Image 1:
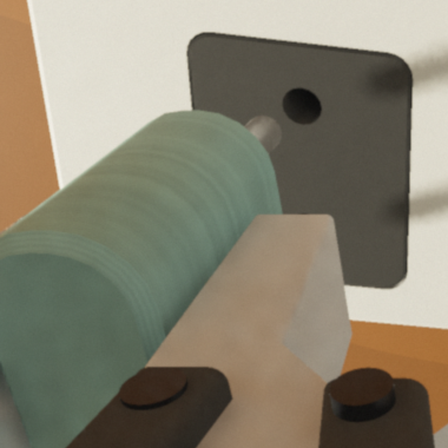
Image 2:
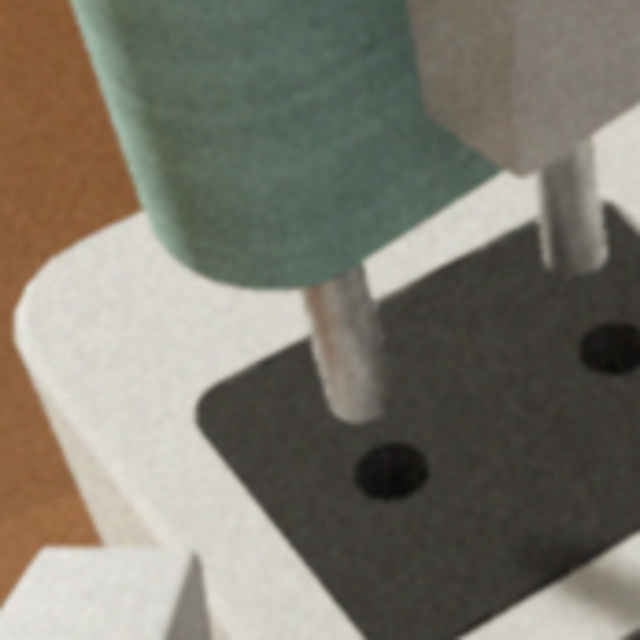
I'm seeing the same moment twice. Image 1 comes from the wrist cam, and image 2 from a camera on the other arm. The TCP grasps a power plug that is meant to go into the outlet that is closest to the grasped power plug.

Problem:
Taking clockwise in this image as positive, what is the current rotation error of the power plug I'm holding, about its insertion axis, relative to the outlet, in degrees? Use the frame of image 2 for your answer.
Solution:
-7.4°
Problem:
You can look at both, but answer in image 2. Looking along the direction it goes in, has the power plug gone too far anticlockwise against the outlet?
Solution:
Yes
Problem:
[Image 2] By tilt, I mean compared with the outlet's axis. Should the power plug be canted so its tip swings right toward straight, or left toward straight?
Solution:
Left
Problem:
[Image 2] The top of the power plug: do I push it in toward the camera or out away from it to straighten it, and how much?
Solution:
In toward the camera, 3.3 degrees
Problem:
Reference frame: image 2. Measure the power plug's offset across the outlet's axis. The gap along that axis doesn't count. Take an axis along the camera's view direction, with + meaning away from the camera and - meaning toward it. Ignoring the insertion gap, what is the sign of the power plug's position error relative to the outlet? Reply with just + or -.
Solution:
+
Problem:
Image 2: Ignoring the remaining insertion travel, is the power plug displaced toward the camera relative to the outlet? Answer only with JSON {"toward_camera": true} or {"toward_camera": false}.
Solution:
{"toward_camera": false}
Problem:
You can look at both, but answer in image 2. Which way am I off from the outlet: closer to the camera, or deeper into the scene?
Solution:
Deeper into the scene.
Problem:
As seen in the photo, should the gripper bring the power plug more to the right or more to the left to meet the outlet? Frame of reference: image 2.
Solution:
It should bring it more to the right.
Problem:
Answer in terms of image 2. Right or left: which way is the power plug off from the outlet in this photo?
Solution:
It's off to the left.
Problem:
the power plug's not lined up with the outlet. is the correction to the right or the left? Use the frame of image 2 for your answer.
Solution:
to the right
